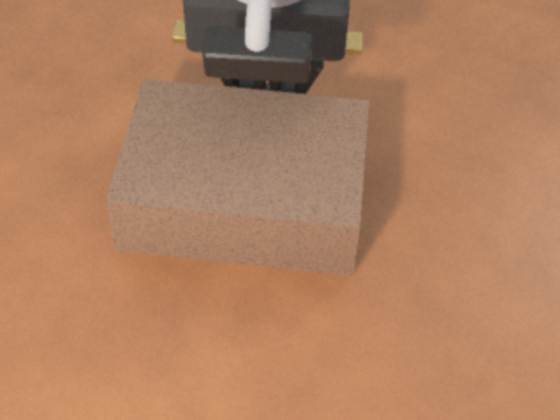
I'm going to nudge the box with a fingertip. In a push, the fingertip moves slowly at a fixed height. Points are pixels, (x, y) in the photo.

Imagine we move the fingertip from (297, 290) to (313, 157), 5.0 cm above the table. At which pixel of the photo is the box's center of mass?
(244, 174)

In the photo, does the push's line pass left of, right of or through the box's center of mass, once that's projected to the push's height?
Right of it

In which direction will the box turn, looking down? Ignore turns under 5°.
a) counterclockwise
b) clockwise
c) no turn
a
